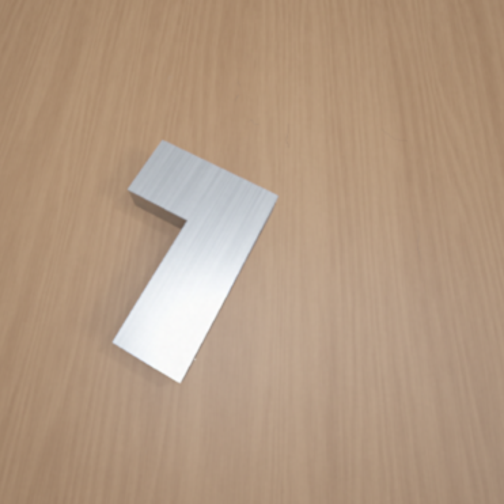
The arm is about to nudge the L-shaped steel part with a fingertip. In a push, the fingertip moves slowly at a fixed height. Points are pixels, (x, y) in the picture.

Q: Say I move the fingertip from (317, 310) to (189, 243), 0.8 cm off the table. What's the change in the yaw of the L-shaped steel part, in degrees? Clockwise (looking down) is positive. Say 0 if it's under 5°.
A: 0
